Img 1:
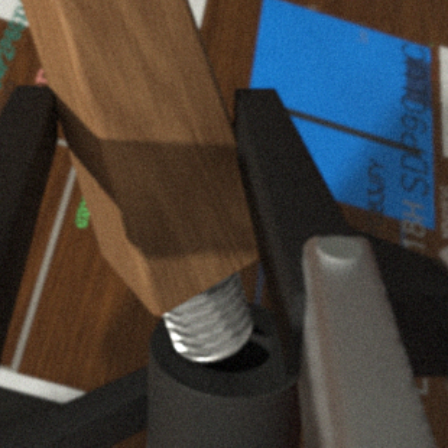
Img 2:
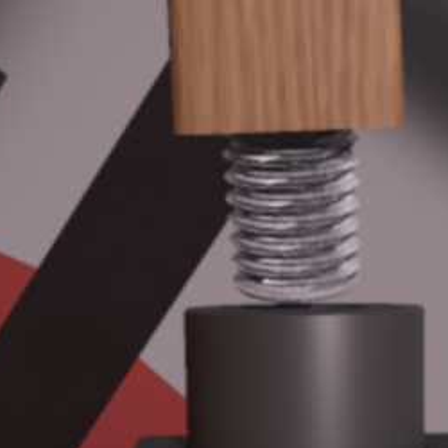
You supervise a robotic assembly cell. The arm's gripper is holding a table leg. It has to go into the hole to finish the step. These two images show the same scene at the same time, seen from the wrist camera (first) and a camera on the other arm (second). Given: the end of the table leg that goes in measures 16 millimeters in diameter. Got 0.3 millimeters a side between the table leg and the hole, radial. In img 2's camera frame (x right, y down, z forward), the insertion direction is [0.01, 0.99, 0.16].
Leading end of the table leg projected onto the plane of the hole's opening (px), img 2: [296, 307]
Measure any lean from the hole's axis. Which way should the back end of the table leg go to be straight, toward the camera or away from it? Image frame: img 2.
Away from the camera, by 18°.
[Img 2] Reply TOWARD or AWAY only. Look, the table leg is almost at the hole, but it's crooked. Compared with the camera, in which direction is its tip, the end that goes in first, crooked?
AWAY
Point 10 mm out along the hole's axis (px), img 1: [230, 299]
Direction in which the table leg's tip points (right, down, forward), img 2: [0.04, 0.89, 0.45]
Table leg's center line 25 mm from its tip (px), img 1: [178, 228]
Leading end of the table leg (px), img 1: [213, 332]
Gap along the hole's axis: 3.1 mm
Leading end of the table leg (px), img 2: [296, 282]
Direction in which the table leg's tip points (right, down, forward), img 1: [0.27, 0.85, 0.45]
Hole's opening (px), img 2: [304, 306]
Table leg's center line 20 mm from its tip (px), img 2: [289, 115]
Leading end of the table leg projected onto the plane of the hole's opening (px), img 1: [212, 345]
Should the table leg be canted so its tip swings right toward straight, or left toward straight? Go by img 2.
Left
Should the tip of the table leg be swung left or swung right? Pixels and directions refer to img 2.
It should be swung left.
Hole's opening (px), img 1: [228, 344]
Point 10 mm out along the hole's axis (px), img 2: [303, 226]
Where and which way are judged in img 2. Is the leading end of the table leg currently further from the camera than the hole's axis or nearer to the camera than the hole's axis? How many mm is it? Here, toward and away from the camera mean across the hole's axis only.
Nearer, 2.9 mm
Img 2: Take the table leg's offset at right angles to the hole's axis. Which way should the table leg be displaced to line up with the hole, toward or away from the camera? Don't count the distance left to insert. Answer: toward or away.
away
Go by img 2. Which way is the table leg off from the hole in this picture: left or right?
left
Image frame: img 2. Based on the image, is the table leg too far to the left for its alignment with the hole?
Yes
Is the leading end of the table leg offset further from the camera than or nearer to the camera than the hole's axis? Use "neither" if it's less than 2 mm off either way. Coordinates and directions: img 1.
neither
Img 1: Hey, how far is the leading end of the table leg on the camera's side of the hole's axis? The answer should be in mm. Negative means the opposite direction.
0.8
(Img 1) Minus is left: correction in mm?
2.9 mm
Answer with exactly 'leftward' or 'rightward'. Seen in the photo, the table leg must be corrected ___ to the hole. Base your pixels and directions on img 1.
rightward
